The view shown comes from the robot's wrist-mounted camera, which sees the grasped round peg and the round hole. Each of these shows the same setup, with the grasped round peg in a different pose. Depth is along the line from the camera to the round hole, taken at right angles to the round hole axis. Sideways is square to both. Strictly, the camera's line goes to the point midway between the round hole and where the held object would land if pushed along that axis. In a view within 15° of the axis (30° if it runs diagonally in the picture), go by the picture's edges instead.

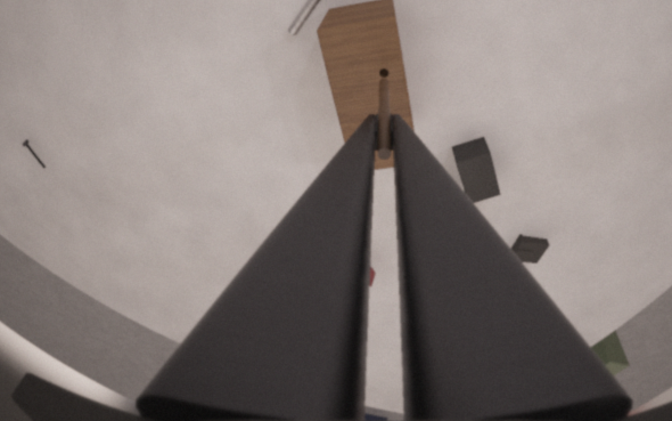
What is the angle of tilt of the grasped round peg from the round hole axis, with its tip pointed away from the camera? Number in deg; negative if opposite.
-1

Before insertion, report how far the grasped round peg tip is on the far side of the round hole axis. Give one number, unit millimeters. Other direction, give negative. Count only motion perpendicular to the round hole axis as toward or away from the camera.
0.0
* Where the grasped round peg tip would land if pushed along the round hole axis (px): (384, 73)
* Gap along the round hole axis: 11.4 mm

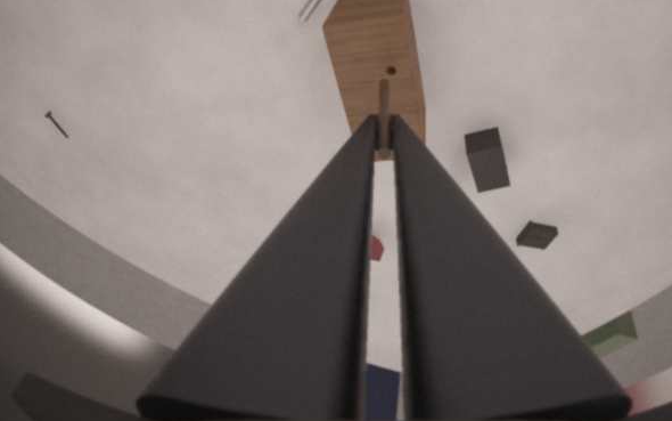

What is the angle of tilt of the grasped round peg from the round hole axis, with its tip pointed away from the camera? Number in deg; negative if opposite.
8

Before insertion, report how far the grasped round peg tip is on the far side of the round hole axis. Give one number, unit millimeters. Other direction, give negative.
2.8
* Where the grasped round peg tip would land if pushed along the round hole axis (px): (385, 75)
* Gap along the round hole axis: 7.2 mm

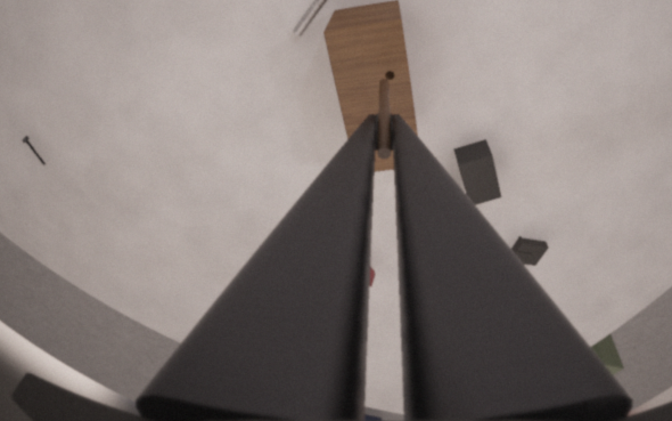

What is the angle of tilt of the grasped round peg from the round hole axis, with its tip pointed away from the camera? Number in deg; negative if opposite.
0

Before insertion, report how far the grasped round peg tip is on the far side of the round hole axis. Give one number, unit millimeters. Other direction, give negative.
-1.2
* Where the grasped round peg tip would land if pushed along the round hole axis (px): (384, 73)
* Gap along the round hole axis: 11.9 mm

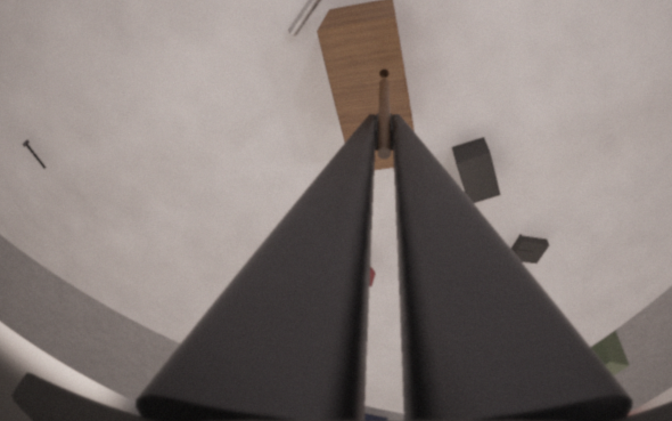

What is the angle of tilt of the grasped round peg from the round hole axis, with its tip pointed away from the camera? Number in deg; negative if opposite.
0

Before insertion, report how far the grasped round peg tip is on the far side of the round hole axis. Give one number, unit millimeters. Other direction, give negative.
0.0
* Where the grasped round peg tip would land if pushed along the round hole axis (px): (384, 73)
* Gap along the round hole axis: 11.5 mm

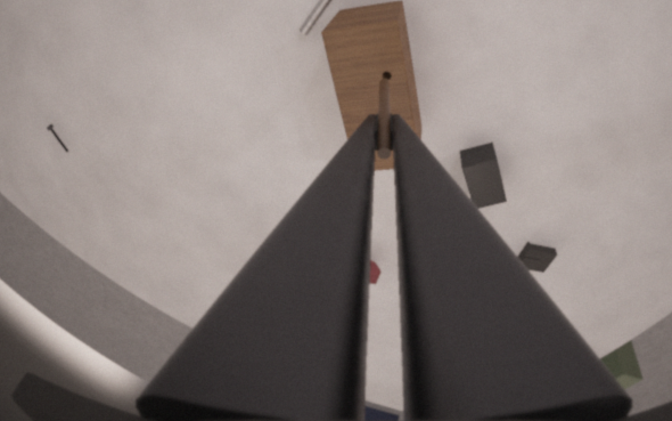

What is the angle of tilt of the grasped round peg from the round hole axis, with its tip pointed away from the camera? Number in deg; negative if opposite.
2

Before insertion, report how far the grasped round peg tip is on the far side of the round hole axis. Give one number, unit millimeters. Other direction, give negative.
-1.8
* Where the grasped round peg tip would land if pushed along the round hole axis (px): (386, 72)
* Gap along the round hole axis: 12.9 mm

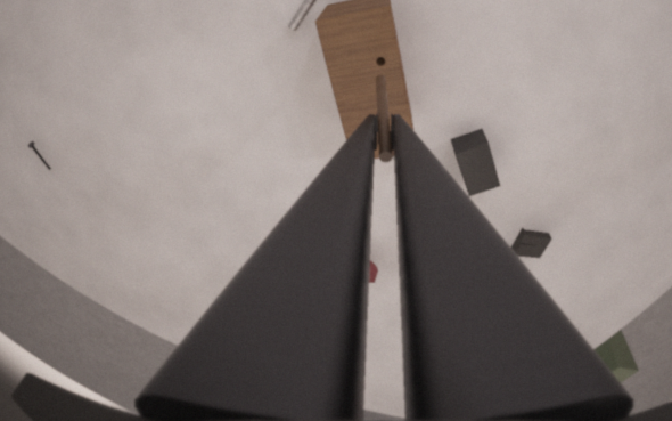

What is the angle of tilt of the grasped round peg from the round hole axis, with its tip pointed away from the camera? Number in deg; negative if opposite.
-5

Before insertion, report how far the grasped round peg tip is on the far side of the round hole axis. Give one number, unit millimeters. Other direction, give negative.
1.8
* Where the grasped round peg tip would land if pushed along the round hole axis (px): (380, 64)
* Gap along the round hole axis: 19.8 mm

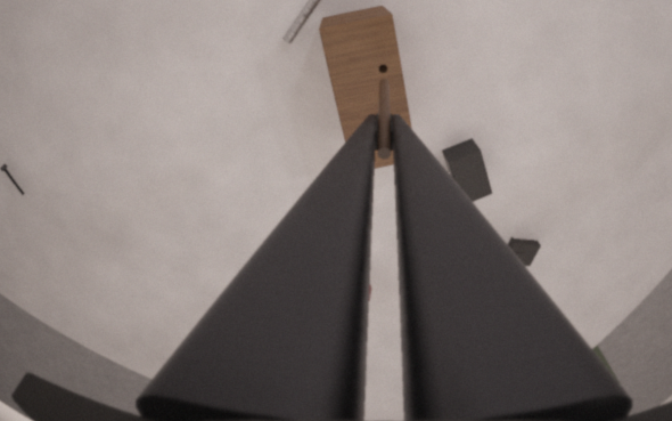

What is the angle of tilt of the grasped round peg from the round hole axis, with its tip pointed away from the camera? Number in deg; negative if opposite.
-4

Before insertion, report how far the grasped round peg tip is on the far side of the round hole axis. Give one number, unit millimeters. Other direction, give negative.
0.2
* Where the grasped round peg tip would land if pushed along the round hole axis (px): (379, 70)
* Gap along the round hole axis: 22.3 mm

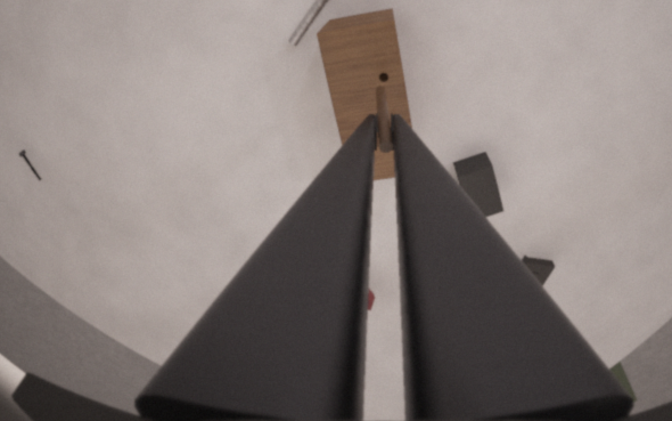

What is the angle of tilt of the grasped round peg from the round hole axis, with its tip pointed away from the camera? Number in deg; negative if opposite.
0

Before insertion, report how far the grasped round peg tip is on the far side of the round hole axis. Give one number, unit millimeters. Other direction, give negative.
3.5
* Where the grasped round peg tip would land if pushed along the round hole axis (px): (380, 84)
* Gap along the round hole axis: 9.2 mm
